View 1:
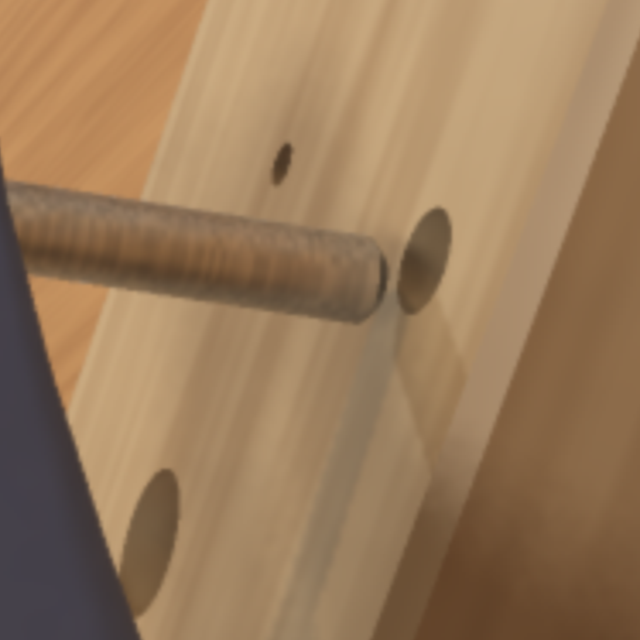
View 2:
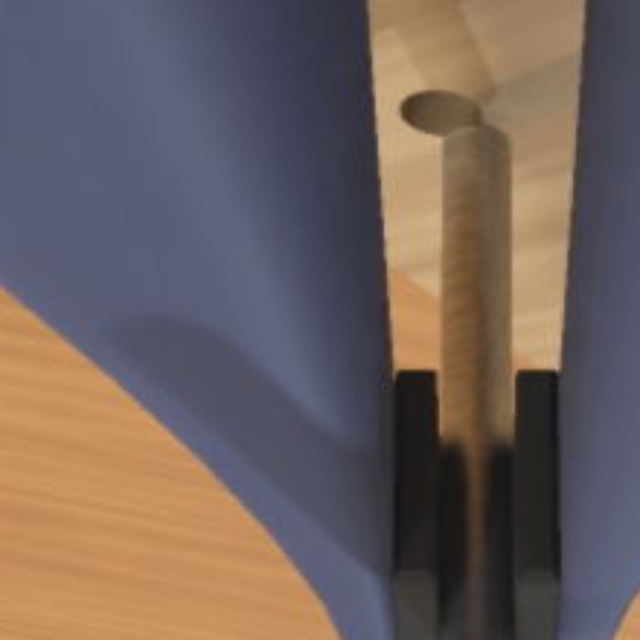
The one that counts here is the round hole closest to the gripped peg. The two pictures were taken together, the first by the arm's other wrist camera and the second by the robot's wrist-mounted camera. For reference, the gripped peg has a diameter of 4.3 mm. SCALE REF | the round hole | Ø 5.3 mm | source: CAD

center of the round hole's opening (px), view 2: (441, 114)
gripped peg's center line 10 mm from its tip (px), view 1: (173, 251)
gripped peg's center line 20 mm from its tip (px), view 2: (476, 427)
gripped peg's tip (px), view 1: (375, 282)
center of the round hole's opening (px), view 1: (423, 261)
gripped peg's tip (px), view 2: (476, 136)
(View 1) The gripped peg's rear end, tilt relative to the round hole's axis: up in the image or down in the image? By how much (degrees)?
7° down
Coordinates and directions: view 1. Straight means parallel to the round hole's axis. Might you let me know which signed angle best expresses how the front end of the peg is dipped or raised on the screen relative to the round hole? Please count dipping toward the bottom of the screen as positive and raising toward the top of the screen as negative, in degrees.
-7°
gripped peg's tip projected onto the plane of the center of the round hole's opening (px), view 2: (478, 117)
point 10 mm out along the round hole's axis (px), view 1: (225, 202)
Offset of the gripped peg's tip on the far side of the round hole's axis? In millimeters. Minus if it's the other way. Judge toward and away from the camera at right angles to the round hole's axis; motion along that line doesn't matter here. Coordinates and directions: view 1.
2
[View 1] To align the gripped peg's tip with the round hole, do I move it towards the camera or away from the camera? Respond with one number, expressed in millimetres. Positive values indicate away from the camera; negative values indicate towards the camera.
-2
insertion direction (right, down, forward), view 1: [0.95, 0.27, 0.14]
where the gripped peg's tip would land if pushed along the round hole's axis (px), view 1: (400, 289)
